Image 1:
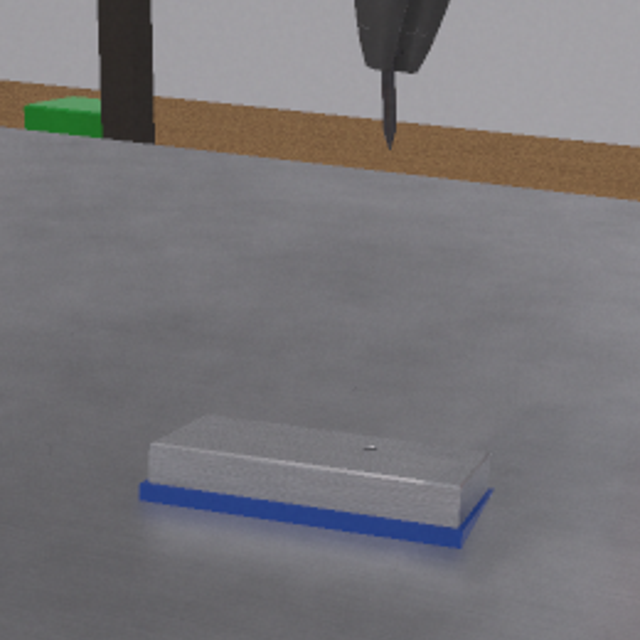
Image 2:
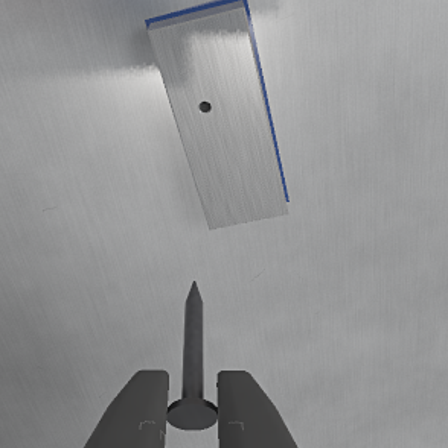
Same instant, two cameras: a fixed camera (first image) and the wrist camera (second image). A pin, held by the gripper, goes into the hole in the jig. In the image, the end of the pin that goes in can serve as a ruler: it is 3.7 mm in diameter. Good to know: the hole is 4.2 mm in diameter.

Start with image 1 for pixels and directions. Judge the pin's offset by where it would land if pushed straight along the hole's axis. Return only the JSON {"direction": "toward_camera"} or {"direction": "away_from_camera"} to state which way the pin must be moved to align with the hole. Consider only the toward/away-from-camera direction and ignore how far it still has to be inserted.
{"direction": "toward_camera"}

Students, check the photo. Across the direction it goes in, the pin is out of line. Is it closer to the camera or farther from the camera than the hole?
Farther

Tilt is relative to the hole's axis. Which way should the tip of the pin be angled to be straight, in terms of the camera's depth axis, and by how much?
Away from the camera, 3°

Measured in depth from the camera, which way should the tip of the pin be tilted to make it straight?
Away from the camera

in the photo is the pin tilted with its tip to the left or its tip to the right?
right
